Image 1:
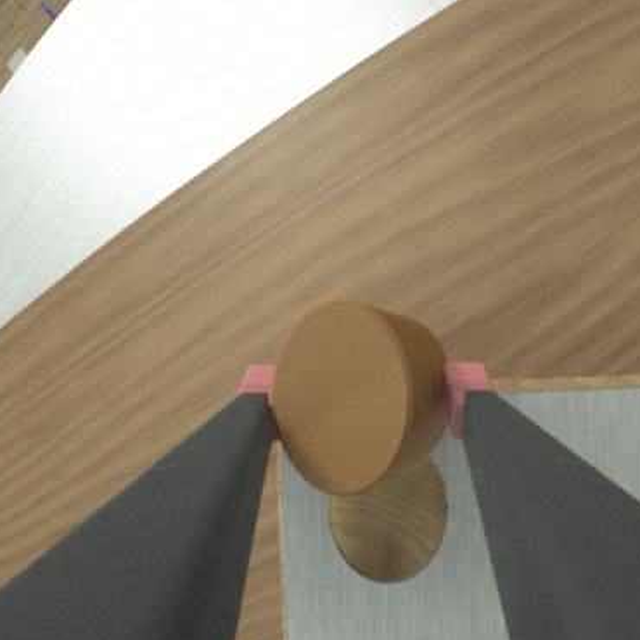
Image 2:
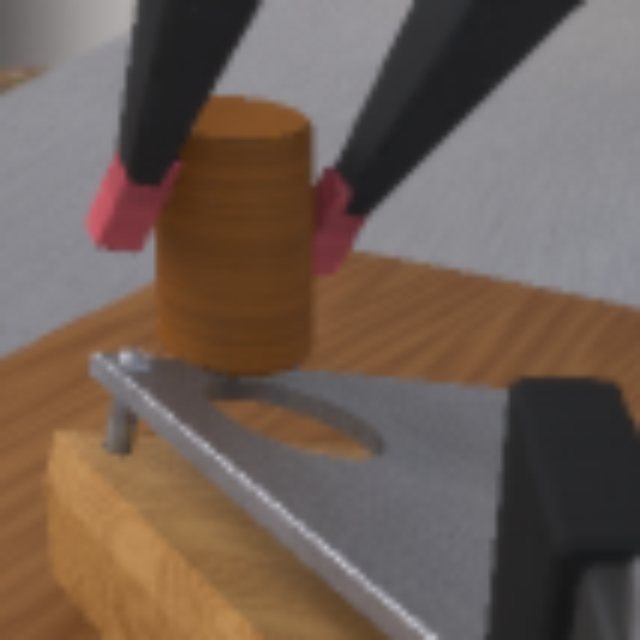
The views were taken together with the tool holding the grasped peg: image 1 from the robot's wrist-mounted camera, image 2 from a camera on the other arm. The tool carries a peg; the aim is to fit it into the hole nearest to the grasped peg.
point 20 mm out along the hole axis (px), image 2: (324, 298)
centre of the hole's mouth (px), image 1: (388, 509)
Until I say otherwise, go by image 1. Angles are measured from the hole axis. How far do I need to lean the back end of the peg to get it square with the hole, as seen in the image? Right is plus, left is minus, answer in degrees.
17°
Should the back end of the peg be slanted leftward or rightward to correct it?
It should be slanted rightward.
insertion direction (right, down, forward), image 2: [-0.24, 0.90, 0.37]
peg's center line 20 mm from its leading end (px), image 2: (232, 234)
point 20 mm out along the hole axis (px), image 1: (391, 528)
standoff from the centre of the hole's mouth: 3.5 mm
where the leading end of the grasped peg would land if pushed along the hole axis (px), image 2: (230, 361)
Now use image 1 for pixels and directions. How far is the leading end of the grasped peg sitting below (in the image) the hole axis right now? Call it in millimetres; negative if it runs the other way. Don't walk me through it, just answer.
-27.5
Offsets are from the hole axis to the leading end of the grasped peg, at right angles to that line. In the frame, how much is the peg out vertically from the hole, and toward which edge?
27.5 mm, toward the top edge
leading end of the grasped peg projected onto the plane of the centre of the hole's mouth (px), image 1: (397, 391)
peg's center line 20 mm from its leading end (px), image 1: (373, 394)
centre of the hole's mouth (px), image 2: (294, 416)
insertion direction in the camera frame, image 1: [-0.05, 0.15, 0.99]
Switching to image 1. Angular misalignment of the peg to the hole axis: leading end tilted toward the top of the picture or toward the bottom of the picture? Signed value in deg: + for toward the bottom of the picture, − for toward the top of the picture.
-1
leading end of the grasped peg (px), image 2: (234, 342)
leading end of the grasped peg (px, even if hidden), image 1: (398, 391)
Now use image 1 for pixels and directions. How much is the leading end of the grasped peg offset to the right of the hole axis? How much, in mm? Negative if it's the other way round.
+2.2
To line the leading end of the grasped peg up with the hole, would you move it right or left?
left
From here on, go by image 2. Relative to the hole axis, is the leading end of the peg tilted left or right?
right
